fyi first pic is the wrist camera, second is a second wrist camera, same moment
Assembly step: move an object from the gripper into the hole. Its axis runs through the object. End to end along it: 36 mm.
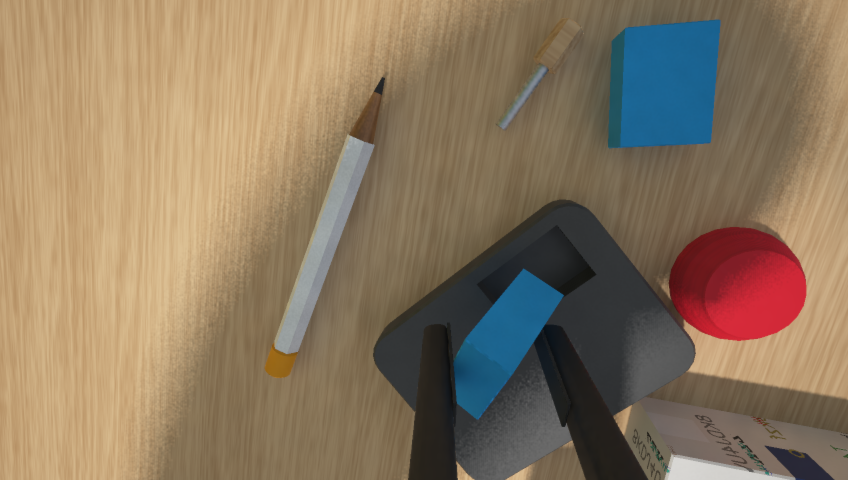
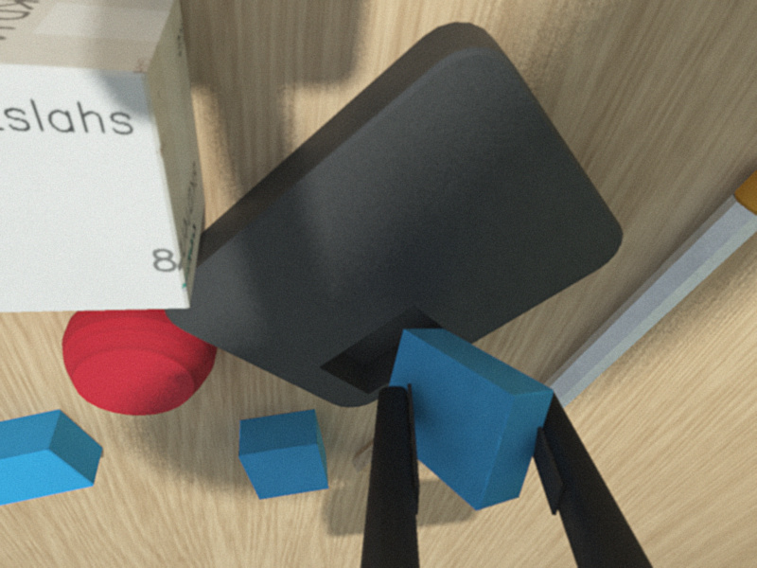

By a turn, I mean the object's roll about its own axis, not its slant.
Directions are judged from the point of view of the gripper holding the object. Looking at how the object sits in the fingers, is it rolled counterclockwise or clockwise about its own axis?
Clockwise
